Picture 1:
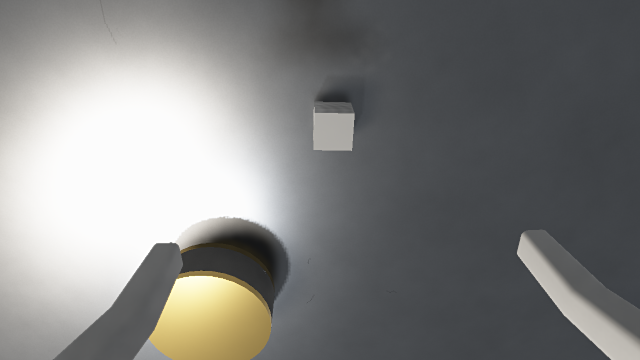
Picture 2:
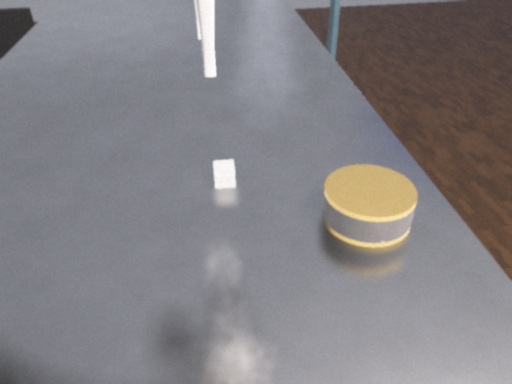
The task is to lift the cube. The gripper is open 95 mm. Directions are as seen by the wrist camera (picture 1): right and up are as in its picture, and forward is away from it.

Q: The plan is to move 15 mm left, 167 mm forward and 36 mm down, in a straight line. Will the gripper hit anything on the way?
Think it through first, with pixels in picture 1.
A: Path of the gripper's tip: [351, 249] to [311, 260]
Height above the table: 143 mm to 11 mm
After 155 mm, a finger hits the can at [227, 280].
Answer: Yes

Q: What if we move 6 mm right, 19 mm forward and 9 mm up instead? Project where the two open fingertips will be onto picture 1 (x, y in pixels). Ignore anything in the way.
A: [220, 217] and [509, 208]

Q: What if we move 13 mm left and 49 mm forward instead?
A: [191, 232] and [428, 224]
